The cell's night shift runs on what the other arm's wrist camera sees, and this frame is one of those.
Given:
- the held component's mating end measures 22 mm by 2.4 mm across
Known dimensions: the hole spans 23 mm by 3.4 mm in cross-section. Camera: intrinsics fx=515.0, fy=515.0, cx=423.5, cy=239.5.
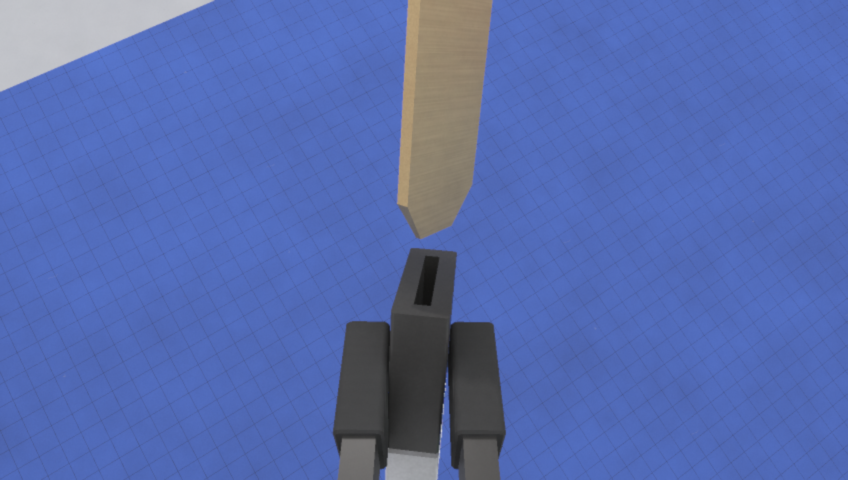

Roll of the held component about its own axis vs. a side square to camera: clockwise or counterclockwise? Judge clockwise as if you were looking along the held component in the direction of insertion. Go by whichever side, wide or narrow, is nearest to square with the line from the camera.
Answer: Clockwise
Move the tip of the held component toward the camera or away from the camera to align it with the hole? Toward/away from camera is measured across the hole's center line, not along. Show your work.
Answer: Tip at [434, 231], hole at [427, 278]
Gap along the axis ≈ 11.9 mm
Pushed straight in, it lands at [430, 284]
Its miss has a component of 5.6 px toward the camera
Scale that way ≈ 2.18 px/mm
Offset = 5.6 / 2.18 = 2.6 mm
Answer: Away
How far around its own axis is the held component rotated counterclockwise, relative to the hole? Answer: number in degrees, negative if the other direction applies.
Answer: -31
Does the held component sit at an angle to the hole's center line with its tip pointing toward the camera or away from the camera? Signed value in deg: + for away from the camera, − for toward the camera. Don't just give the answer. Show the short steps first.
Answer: If it were straight, the held component would be seen about 68° from end-on
It's seen about 69° from end-on
Its back end leans 69 - 68 = 1° away from the camera, so its tip points toward the camera
Answer: -1
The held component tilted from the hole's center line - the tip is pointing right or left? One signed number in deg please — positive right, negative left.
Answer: -1
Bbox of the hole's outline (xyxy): [413, 255, 439, 306]
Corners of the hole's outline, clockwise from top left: [425, 255], [439, 256], [431, 306], [413, 304]
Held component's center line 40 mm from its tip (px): [452, 13]
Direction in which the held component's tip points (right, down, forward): [-0.07, 0.92, 0.38]
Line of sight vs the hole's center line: 63 degrees
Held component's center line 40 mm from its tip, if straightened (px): [448, 13]
